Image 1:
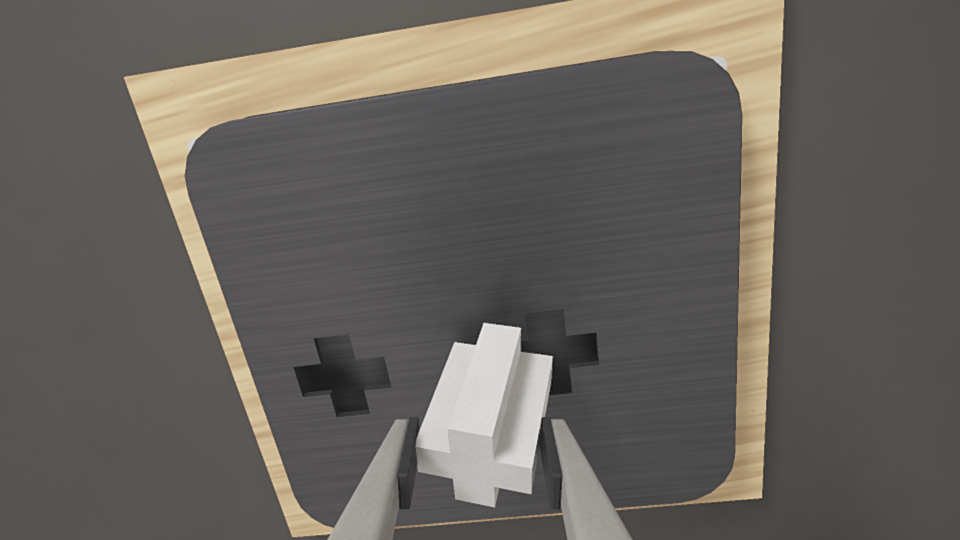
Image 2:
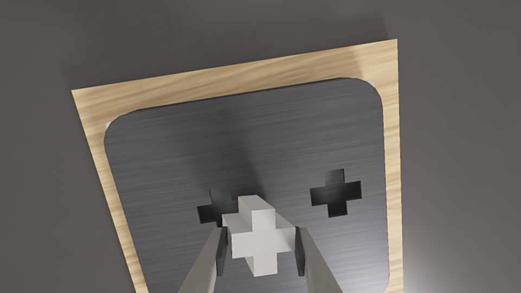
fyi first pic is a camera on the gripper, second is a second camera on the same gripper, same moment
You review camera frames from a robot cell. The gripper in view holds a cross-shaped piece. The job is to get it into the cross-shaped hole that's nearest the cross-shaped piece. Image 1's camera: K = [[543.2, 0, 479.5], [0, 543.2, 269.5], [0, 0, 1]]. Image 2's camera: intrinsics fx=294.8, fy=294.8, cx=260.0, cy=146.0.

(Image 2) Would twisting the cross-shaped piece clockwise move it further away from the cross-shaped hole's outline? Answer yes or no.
Yes
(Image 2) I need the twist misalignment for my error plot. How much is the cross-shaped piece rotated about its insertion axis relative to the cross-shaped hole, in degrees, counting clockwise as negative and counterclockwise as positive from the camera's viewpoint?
-9°
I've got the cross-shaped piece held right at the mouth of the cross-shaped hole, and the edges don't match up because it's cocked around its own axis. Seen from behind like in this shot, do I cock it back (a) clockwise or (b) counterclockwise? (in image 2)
b
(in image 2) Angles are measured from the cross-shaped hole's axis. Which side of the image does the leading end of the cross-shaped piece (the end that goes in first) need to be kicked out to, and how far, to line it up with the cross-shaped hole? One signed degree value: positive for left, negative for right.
-10°
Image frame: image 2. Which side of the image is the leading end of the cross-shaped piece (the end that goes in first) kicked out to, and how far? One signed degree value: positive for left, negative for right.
10°
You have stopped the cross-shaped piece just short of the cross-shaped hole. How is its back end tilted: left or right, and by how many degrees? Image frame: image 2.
Right, 10°
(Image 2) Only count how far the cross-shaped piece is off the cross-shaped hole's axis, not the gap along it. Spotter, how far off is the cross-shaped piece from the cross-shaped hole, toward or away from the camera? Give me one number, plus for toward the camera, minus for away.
-0.6 mm
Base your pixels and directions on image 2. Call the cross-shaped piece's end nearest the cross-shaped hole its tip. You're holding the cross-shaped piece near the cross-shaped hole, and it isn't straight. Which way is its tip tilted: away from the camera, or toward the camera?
away
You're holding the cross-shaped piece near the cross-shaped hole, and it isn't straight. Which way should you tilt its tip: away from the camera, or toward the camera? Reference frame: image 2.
toward
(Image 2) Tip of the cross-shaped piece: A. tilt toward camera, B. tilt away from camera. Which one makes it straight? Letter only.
A
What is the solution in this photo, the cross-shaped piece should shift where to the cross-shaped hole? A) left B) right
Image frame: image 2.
A
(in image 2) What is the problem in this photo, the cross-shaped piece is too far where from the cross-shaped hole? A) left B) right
B
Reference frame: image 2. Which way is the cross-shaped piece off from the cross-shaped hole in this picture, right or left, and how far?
Right, 13.5 mm
